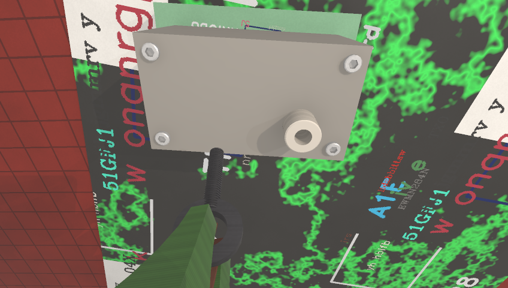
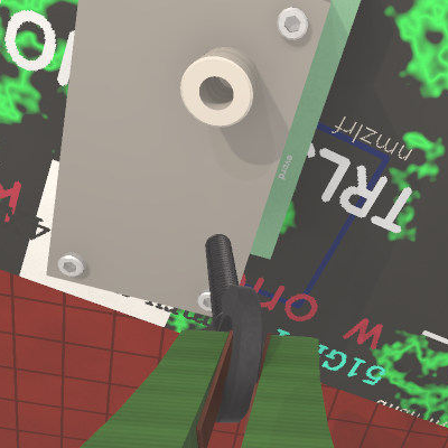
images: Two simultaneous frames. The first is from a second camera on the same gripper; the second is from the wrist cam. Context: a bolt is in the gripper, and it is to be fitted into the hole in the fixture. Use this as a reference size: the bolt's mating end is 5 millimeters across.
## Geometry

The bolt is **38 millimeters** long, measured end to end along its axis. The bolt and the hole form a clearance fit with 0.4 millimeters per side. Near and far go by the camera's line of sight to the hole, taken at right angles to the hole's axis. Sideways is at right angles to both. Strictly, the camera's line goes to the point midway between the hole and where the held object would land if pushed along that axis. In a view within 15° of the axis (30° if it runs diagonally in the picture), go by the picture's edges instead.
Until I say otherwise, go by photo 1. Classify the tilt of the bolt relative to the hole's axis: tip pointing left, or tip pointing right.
left

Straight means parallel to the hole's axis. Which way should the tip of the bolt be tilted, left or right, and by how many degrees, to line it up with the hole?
Right, 4.1 degrees

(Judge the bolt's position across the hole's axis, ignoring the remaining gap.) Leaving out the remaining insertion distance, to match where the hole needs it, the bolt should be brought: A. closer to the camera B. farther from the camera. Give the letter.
A

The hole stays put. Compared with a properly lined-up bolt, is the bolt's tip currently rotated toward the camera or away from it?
The tip is rotated 15.1° toward the camera.

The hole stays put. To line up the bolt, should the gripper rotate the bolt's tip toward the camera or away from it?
Rotate the tip 15.1° away from the camera.

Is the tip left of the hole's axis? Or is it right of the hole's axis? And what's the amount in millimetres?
29.2 mm left

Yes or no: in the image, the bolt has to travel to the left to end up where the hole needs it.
No

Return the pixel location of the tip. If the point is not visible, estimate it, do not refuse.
(216, 152)

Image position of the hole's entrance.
(303, 137)

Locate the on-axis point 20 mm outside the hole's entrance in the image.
(313, 171)

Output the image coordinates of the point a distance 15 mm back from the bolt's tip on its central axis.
(213, 187)

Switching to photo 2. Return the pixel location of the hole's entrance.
(216, 93)

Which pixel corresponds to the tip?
(218, 244)

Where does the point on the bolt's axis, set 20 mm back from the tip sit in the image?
(227, 310)

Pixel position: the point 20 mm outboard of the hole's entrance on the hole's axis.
(185, 130)

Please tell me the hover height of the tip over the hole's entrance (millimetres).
0.8

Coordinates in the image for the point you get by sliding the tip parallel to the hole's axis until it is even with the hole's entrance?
(218, 242)

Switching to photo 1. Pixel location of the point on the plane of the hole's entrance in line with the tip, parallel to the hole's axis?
(217, 151)

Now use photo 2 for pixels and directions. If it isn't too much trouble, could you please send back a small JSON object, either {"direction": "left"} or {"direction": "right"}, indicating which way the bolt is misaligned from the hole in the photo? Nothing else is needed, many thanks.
{"direction": "right"}

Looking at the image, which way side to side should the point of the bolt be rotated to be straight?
Right
